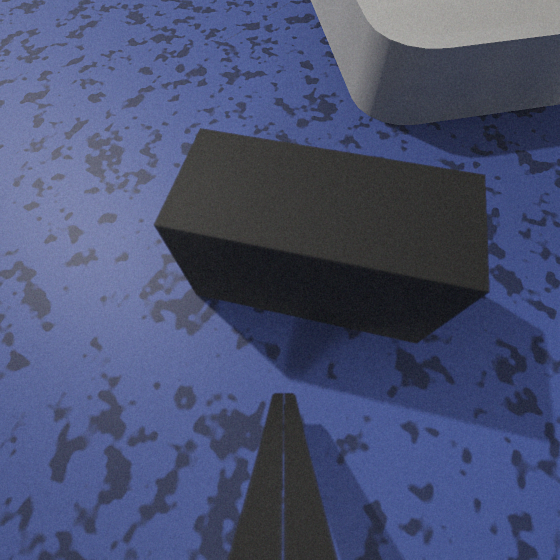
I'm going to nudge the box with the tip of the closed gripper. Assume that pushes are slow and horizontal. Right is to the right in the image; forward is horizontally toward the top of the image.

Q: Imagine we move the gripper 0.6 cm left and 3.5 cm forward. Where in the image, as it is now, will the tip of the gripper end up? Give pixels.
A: [264, 274]

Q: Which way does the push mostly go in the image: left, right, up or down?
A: up

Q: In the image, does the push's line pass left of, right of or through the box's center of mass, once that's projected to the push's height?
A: Left of it

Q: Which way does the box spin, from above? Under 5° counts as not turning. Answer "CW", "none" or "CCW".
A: CW
